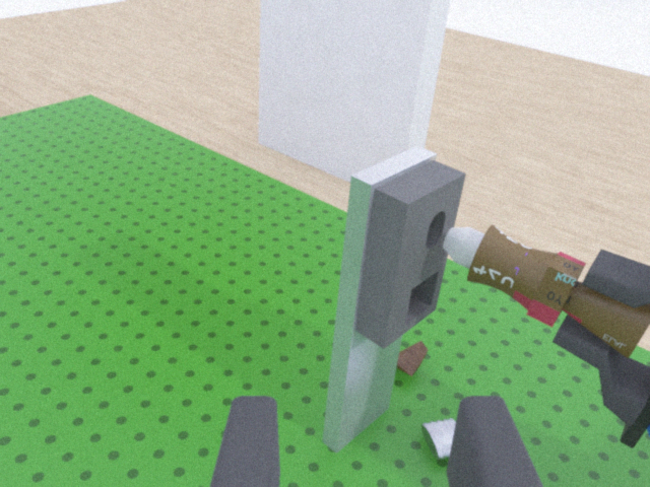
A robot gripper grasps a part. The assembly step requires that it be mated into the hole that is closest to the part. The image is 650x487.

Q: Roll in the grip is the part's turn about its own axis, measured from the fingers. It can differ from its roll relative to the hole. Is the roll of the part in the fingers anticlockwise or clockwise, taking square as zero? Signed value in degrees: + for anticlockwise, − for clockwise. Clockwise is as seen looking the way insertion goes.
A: 0

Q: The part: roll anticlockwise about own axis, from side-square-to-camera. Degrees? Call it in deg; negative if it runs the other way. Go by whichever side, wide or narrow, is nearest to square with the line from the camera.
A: 30

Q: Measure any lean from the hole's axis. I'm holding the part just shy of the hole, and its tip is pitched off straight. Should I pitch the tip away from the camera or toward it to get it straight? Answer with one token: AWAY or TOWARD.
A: AWAY

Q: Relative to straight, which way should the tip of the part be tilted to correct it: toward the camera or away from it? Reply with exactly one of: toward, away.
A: away
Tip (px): [447, 237]

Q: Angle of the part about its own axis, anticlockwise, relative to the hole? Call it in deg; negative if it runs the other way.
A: -4
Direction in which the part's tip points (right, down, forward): [-0.80, -0.43, 0.41]
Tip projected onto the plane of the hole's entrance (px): [438, 233]
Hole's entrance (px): [435, 230]
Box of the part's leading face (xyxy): [442, 227, 452, 247]

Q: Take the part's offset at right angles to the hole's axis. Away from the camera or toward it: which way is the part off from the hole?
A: away

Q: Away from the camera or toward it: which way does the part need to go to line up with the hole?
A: toward
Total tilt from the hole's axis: 10 deg
